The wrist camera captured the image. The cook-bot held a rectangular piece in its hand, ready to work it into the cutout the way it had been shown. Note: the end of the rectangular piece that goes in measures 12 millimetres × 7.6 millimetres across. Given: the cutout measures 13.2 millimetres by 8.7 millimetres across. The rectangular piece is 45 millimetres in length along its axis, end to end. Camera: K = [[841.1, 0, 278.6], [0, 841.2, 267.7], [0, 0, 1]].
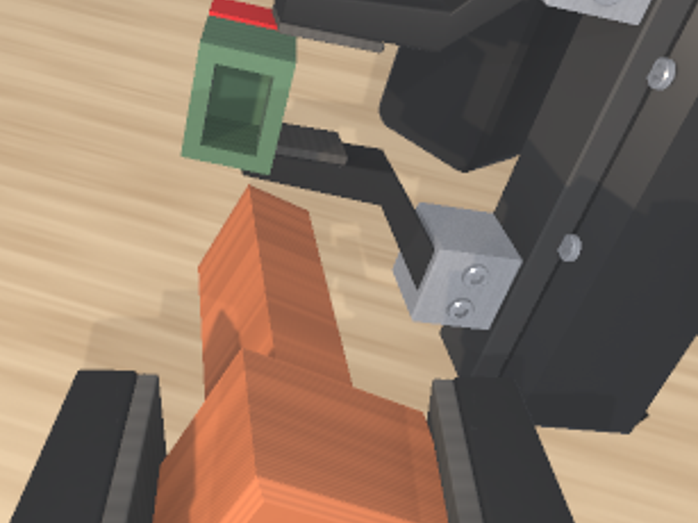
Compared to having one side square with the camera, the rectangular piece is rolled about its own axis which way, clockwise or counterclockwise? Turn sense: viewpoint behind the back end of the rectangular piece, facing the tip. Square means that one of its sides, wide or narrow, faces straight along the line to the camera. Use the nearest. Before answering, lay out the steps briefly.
Across its tip, its midline runs from [226, 225] to [276, 246]
Square to the camera, that would run from [223, 240] to [280, 232]
So it's rolled about 36° clockwise
=> clockwise

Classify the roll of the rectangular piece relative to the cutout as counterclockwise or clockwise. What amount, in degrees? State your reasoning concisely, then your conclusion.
Across its tip, its midline runs from [226, 225] to [276, 246]
Matched to the cutout, that would run from [223, 232] to [279, 239]
So it's rolled about 18° clockwise
=> 18° clockwise

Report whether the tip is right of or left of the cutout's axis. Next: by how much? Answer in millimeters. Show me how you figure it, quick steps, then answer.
Tip at [251, 236], cutout at [236, 111]
Gap along the axis ≈ 35.5 mm
Pushed straight in, it lands at [264, 108]
Its miss has a component of 27.7 px right
Scale that way ≈ 6.77 px/mm
Offset = 27.7 / 6.77 = 4.1 mm
=> 4.1 mm right

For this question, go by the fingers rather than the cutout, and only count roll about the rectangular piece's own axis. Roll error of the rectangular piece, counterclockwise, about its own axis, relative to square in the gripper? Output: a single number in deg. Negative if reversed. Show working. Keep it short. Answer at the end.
Across its tip, its midline runs from [226, 225] to [276, 246]
Square in the fingers, that would run from [223, 238] to [280, 234]
So it's rolled about 30° clockwise
=> -30

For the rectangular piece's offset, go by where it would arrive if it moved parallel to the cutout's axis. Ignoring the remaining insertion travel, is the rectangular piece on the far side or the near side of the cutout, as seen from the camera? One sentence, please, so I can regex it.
It is on the near side.

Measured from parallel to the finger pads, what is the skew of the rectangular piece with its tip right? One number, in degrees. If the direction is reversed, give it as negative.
-8
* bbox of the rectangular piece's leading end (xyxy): [204, 187, 301, 281]
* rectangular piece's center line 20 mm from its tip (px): [269, 354]
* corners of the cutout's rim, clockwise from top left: [214, 63], [274, 76], [256, 156], [200, 144]
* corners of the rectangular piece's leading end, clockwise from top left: [250, 187], [301, 209], [253, 281], [204, 261]
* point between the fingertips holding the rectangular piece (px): [294, 416]
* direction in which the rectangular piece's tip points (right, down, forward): [-0.11, -0.59, 0.80]
